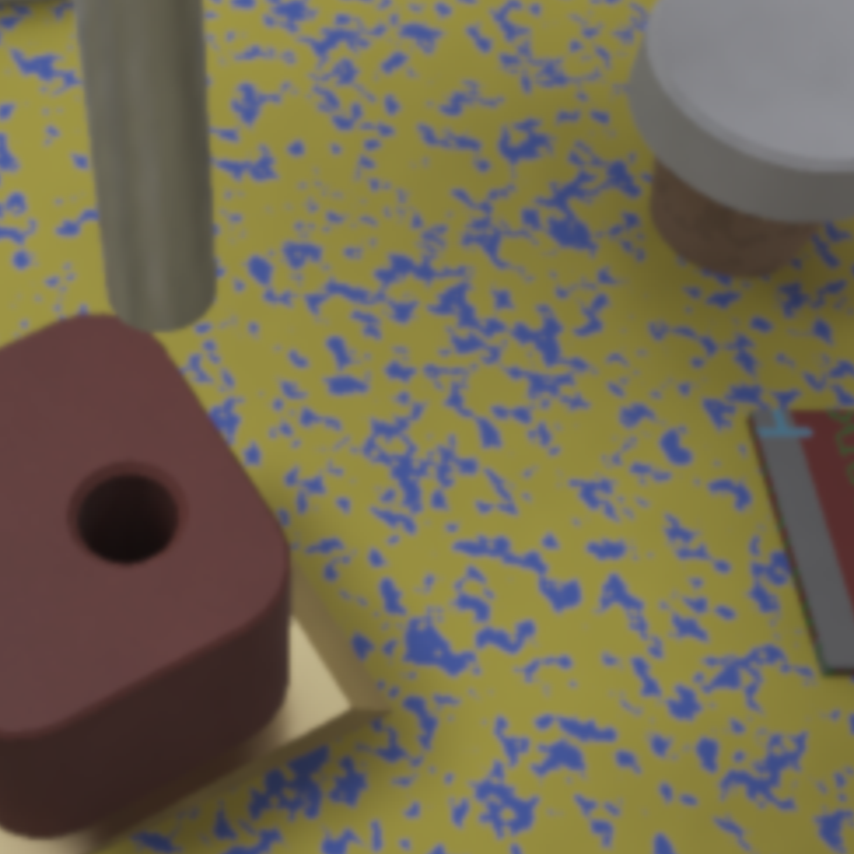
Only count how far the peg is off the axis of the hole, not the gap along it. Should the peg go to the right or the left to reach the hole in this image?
The left

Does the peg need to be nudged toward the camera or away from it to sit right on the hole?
Away from it

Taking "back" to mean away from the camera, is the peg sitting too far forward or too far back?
too far forward

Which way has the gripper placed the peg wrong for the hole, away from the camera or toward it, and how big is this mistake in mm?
Toward the camera, 11 mm.
